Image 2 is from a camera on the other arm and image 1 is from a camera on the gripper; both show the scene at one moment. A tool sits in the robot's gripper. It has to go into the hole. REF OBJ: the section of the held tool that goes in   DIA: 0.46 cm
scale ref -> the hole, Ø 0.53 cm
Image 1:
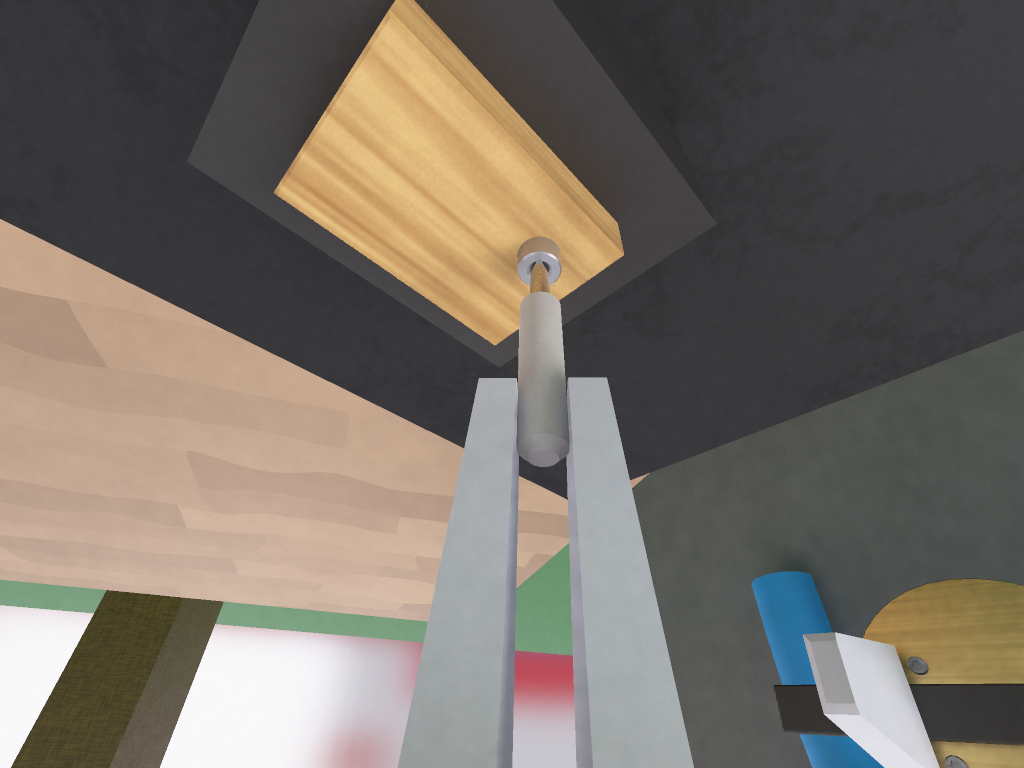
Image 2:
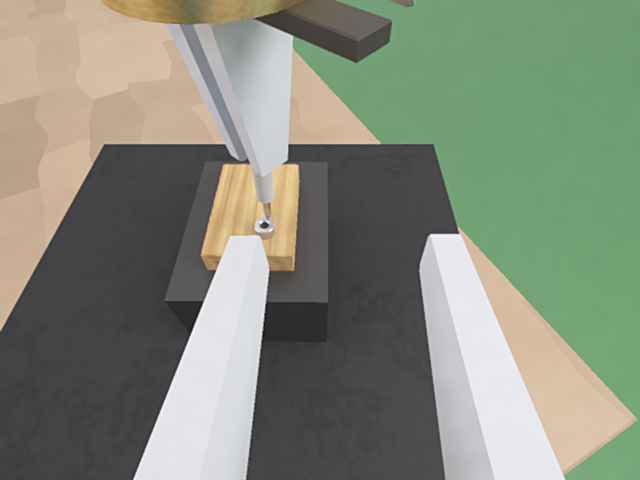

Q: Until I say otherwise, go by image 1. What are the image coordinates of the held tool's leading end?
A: (539, 259)

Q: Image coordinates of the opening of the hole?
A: (539, 271)

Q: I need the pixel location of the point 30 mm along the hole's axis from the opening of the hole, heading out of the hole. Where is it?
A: (541, 355)

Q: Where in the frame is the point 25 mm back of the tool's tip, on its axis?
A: (540, 324)

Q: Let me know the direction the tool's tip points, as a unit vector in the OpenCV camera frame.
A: [0.03, -0.75, 0.66]

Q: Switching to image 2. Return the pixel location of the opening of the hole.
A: (264, 224)

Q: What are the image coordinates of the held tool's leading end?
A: (268, 220)

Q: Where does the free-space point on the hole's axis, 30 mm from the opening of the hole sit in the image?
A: (256, 187)

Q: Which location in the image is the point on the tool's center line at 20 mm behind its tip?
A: (265, 196)

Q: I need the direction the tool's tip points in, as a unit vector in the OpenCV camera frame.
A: [-0.02, 0.61, 0.79]

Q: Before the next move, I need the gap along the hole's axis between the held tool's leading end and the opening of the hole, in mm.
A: 0

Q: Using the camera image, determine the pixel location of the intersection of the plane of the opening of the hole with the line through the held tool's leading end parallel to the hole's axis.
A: (269, 220)

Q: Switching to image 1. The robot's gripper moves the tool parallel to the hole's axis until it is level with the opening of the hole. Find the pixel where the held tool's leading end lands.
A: (539, 259)

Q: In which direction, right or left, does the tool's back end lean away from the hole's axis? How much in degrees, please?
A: 0 degrees

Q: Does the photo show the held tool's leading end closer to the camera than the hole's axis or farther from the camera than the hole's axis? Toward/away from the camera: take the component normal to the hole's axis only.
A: closer

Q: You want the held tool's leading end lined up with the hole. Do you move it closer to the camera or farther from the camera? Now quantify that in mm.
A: 4 mm farther

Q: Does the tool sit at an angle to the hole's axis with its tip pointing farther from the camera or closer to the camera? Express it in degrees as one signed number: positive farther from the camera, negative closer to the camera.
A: 2

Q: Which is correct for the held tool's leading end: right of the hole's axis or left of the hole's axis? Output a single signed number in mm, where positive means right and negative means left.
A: 0

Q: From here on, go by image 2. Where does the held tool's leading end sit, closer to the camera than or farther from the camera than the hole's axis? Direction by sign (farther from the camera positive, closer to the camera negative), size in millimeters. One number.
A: 2
